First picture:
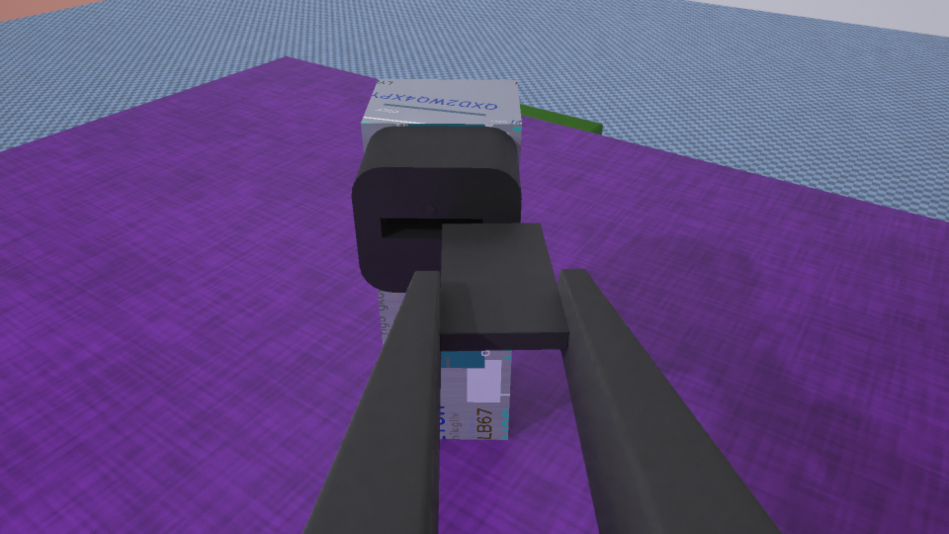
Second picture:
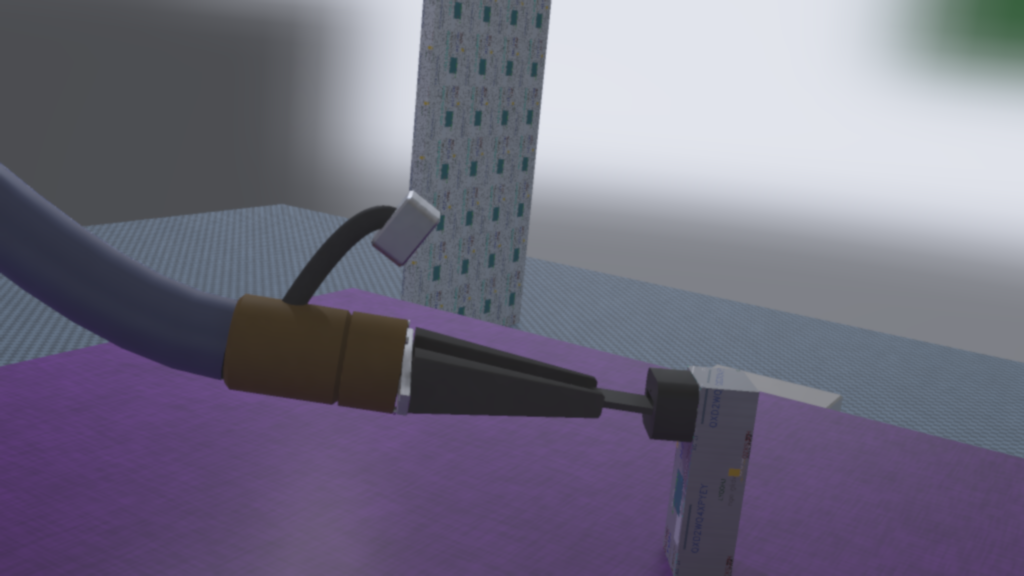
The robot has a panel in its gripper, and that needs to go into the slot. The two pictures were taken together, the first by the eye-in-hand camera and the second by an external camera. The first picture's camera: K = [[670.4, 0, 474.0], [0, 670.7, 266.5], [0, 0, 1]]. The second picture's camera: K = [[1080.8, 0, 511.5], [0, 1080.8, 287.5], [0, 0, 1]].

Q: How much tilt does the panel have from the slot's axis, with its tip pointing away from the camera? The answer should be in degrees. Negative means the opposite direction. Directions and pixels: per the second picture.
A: 4.2
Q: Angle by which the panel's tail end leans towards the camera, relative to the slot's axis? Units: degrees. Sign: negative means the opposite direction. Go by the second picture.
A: 4.2
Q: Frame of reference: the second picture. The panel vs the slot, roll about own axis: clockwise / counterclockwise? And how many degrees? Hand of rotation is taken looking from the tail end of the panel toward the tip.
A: 0.0°
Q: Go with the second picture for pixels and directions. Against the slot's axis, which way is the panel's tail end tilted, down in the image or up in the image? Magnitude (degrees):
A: 4.1° up
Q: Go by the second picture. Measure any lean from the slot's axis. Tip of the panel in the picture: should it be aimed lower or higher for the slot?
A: higher
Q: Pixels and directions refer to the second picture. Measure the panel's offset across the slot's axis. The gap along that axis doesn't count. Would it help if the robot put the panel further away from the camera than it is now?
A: Yes
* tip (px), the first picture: (491,231)
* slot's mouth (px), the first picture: (431,228)
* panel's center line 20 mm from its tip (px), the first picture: (495,270)
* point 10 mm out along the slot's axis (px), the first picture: (429,249)
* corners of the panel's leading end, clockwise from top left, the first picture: (442,223), (540,222), (539,238), (442,239)
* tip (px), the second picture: (648,405)
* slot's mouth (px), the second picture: (649,399)
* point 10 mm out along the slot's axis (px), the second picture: (634,398)
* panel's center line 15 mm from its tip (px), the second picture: (625,401)
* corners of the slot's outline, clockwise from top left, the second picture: (647,388), (653,401), (652,411), (646,397)
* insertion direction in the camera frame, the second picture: [1.00, 0.08, 0.05]
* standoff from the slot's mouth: 3 mm
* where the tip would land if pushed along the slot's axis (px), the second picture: (653,405)
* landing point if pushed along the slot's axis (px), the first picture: (491,224)
